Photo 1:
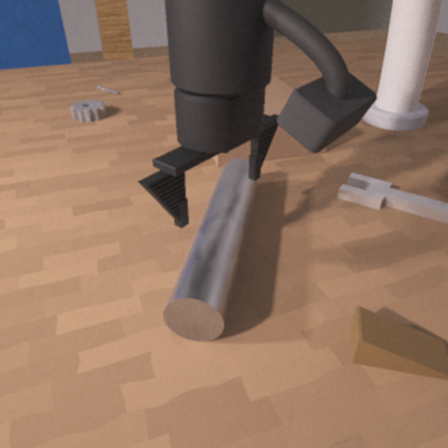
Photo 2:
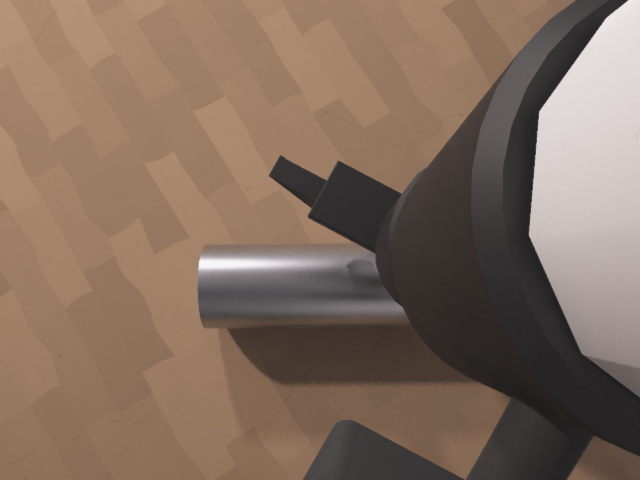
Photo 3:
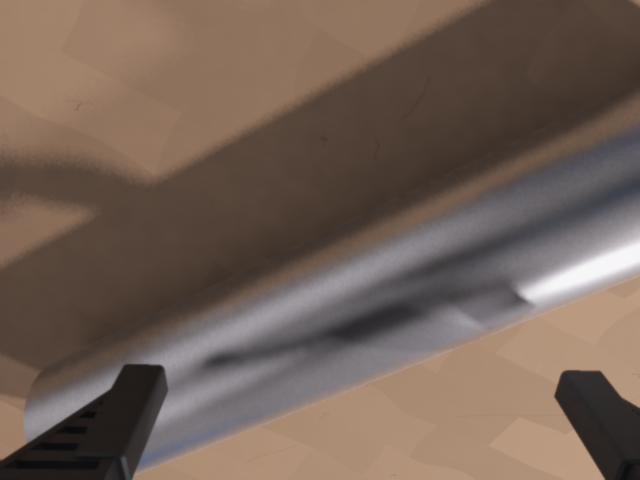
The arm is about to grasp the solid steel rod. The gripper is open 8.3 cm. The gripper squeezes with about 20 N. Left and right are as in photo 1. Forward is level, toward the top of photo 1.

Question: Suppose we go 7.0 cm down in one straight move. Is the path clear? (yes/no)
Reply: no
